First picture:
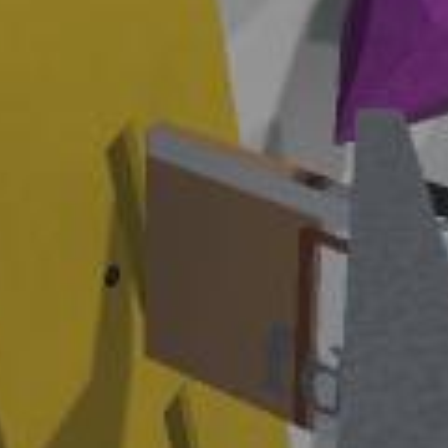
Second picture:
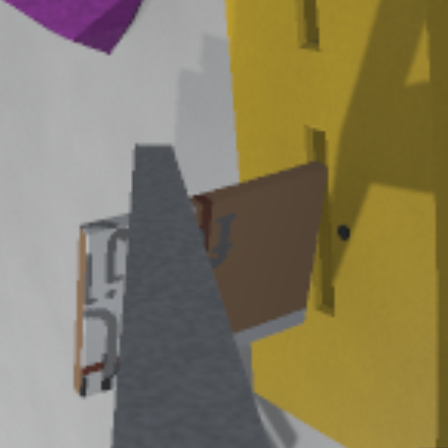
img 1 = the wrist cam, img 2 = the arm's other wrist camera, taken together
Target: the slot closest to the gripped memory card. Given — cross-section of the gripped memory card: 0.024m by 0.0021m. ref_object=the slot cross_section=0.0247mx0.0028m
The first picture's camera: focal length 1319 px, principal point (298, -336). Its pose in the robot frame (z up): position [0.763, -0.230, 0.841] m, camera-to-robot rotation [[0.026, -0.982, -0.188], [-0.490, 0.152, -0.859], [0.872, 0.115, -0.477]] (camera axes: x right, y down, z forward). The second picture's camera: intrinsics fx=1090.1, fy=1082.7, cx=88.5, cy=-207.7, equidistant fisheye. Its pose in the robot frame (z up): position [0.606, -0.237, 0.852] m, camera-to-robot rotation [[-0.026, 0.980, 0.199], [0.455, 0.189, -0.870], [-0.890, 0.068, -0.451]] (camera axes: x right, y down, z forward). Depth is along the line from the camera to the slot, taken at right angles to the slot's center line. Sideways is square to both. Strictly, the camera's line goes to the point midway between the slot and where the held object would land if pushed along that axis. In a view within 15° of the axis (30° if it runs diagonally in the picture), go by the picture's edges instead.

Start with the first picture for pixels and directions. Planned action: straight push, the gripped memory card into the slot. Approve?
Not yet. Roll the gripped memory card 15° anticlockwise, as seen from its rear end. Shift the gripped memory card 2.3 mm away from the viewer. Then push it straight in.
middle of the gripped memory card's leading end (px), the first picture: (150, 238)
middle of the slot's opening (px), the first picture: (140, 236)
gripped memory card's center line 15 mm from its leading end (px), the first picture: (287, 294)
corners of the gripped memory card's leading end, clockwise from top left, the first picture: (145, 128), (158, 118), (155, 342), (142, 356)
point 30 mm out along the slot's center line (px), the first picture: (423, 348)
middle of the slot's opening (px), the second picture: (320, 222)
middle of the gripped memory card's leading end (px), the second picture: (311, 244)
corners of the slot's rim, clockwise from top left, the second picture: (307, 129), (322, 133), (331, 312), (317, 305)
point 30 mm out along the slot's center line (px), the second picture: (108, 290)
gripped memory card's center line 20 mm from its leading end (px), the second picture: (173, 289)
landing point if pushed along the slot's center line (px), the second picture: (326, 239)
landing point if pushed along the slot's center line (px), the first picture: (130, 230)
